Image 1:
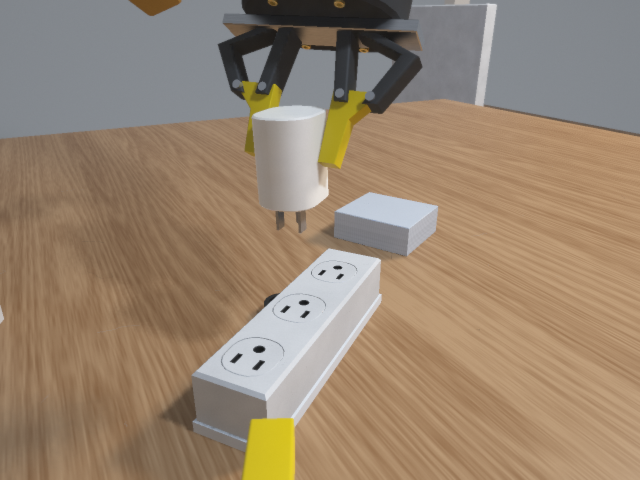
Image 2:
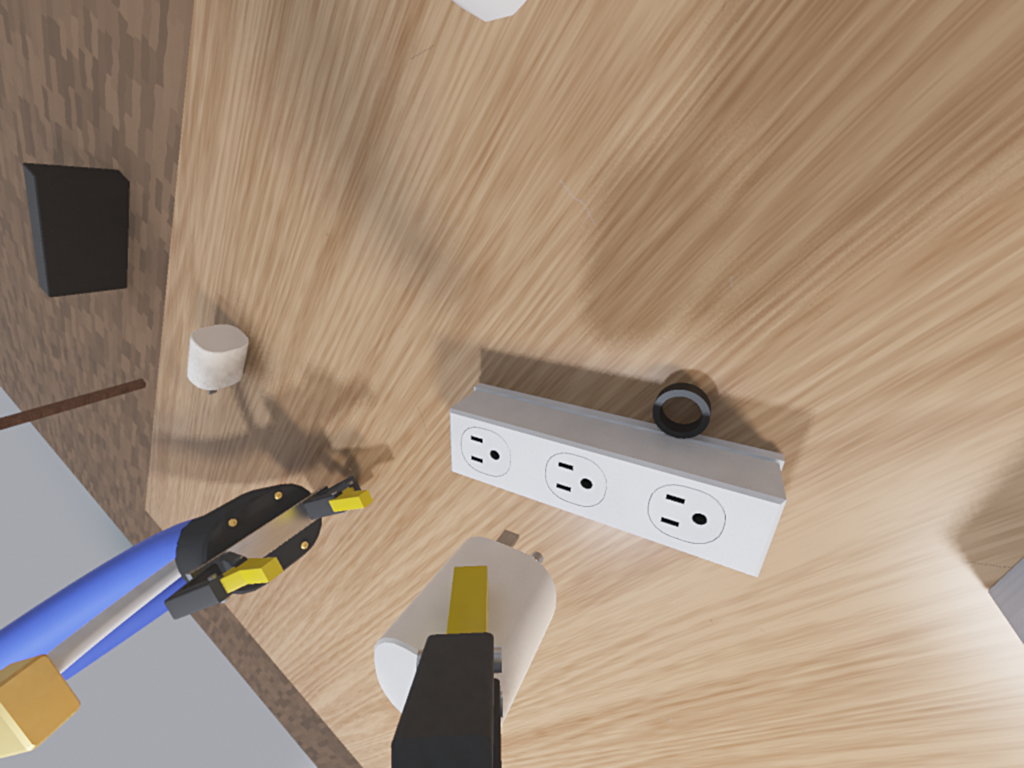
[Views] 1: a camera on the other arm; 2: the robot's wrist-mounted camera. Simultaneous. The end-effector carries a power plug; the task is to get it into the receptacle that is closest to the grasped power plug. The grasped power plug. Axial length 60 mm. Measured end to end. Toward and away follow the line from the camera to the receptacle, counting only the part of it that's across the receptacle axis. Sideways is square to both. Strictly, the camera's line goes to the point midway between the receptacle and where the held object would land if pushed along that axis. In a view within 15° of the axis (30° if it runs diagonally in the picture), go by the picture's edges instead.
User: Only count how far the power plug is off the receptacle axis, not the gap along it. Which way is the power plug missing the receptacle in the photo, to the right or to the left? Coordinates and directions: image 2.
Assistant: It's missing it to the left.
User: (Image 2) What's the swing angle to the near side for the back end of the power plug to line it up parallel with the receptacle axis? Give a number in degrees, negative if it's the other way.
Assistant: -2
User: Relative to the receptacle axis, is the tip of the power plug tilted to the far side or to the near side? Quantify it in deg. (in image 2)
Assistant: far side, 2 deg
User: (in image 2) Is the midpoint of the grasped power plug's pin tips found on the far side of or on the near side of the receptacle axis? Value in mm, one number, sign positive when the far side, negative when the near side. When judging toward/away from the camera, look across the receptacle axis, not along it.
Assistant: 1.3
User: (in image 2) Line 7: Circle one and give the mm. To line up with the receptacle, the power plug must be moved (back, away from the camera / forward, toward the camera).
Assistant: Forward, toward the camera, 1.3 mm
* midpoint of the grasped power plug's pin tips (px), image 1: (295, 226)
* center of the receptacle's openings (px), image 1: (299, 307)
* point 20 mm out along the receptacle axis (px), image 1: (298, 276)
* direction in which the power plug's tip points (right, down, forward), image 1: [0.03, 0.91, 0.41]
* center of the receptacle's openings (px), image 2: (574, 480)
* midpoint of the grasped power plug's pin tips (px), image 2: (524, 550)
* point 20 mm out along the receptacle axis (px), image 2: (560, 504)
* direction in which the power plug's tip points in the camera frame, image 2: [0.46, -0.31, 0.83]
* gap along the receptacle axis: 51.7 mm
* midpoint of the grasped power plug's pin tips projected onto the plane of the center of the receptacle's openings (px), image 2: (568, 478)
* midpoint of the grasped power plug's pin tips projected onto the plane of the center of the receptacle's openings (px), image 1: (297, 310)
